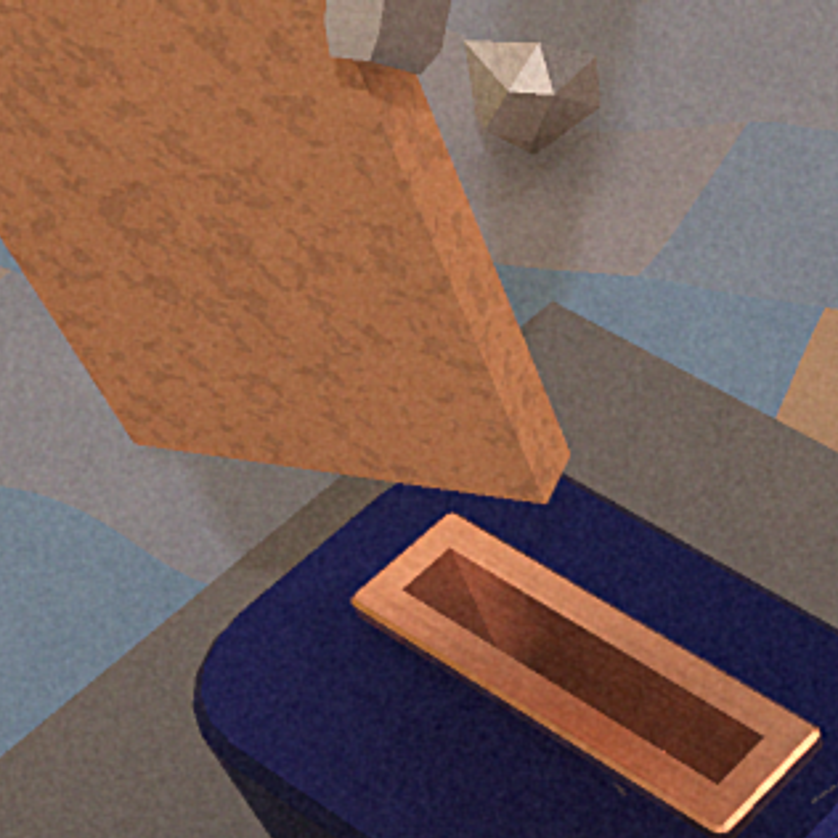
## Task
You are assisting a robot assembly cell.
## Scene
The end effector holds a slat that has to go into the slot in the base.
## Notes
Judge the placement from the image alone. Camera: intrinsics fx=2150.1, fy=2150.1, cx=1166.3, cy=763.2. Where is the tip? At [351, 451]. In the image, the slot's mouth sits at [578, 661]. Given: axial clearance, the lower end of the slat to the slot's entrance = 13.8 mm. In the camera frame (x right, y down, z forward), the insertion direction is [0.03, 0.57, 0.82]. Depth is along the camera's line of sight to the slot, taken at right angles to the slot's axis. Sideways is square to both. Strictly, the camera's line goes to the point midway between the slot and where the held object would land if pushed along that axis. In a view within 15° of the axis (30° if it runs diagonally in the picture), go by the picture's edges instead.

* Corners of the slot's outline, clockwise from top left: [401, 589], [449, 547], [765, 736], [717, 785]
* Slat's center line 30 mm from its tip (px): [189, 143]
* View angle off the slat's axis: 47°
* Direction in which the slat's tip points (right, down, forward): [0.05, 0.56, 0.83]
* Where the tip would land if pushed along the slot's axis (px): [408, 566]
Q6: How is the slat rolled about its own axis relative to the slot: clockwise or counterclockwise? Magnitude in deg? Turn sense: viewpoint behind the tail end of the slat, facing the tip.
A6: Counterclockwise, 23°
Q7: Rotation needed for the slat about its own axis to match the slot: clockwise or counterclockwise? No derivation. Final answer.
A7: Clockwise
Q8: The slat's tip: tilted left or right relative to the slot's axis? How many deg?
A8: Right, 1°
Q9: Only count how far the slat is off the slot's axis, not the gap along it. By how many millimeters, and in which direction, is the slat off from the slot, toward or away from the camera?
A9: 17 mm away from the camera
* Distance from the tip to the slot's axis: 19 mm
